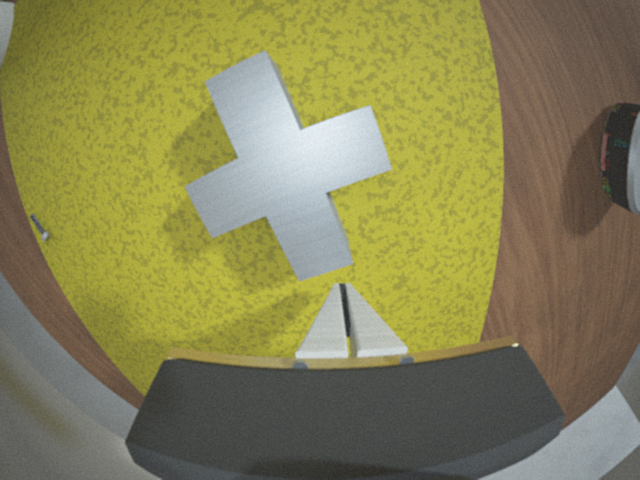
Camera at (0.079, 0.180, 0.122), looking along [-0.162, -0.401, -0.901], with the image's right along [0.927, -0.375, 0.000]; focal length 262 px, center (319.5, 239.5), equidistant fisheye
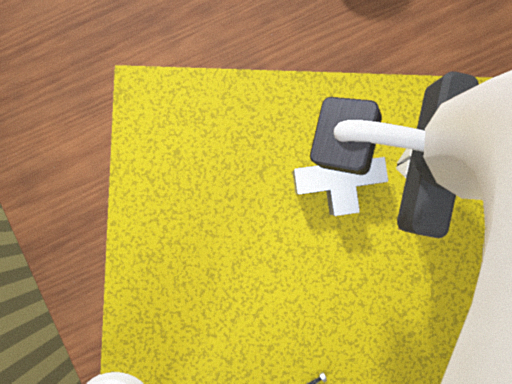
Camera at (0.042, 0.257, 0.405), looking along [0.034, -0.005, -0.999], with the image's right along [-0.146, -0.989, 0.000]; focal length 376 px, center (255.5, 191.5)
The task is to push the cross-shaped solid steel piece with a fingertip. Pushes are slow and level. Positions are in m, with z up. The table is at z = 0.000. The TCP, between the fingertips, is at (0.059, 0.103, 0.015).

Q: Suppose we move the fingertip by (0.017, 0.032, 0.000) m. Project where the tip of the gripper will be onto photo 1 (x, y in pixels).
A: (354, 223)

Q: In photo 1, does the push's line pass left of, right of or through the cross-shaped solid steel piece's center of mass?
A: Right of it

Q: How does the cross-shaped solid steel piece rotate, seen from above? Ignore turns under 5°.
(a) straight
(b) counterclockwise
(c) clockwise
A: b

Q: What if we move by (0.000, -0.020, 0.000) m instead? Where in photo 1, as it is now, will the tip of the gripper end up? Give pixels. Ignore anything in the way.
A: (354, 316)

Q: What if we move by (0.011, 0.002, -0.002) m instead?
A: (359, 277)
